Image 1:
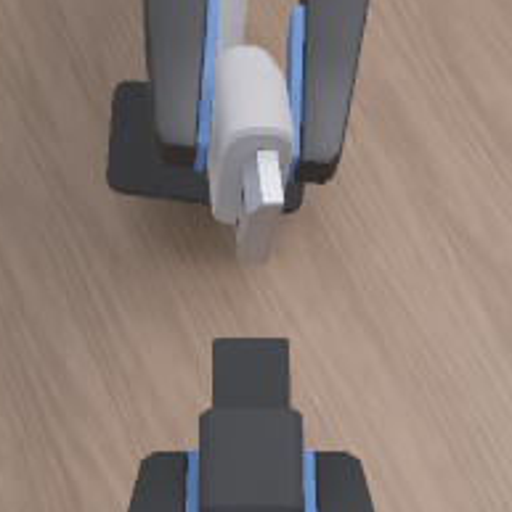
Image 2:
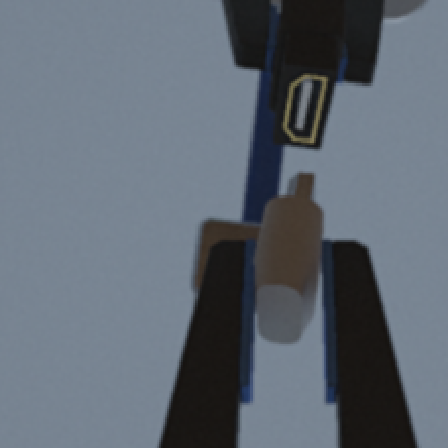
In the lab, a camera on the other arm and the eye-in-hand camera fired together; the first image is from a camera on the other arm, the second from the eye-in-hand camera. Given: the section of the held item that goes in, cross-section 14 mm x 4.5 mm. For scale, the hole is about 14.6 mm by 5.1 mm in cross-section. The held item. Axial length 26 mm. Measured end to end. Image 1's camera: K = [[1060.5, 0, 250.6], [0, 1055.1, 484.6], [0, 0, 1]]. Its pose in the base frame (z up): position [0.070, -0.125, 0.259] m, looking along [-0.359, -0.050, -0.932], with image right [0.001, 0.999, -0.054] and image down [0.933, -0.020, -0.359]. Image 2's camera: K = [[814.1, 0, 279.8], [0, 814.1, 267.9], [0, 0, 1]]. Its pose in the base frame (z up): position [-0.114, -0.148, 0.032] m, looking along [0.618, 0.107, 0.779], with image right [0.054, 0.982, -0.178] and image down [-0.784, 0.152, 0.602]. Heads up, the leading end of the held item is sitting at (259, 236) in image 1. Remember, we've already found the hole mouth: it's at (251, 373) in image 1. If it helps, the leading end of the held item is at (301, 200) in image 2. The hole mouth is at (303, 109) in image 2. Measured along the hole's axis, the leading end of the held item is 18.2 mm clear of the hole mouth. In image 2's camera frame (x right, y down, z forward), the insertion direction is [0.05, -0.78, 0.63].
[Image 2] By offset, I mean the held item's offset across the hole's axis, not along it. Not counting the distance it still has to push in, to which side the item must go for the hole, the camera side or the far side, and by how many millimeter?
To the camera side, 6 mm.
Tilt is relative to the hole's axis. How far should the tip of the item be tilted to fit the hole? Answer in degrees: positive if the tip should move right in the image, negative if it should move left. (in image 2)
-5.9°
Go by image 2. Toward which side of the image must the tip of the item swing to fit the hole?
Left
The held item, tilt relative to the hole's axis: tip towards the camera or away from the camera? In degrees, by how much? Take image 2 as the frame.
away, 0.9 deg
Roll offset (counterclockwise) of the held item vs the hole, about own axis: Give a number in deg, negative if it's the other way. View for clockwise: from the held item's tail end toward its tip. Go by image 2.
7.6
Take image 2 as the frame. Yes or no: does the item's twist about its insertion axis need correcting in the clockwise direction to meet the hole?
Yes
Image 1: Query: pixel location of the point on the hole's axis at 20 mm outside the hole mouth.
(251, 248)
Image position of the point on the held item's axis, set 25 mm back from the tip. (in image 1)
(240, 92)
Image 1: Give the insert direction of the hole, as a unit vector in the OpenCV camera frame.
[0.00, 0.93, -0.37]
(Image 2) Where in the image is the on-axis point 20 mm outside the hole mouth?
(299, 185)
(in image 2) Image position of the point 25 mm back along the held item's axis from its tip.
(280, 310)
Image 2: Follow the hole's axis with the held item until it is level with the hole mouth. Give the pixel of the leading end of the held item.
(305, 132)
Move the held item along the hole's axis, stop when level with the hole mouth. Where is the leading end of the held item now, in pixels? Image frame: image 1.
(259, 353)
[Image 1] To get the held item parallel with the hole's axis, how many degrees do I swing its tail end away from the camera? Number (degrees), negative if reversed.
-0.2
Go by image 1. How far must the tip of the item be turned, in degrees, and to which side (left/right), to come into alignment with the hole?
6.0 degrees, left
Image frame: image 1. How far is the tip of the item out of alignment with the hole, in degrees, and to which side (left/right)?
6.0 degrees, right
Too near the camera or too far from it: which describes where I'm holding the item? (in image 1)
Too near the camera.
